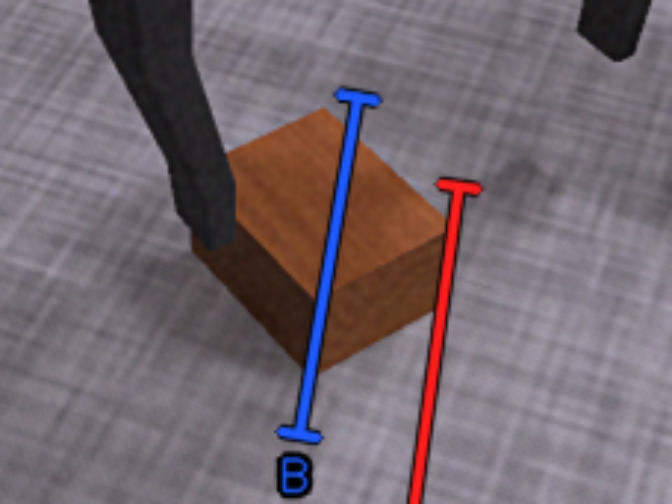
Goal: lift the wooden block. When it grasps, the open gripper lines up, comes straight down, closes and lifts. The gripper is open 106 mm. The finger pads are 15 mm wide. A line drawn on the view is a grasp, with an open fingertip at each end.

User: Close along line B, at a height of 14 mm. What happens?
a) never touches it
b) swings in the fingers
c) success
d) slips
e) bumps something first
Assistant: c
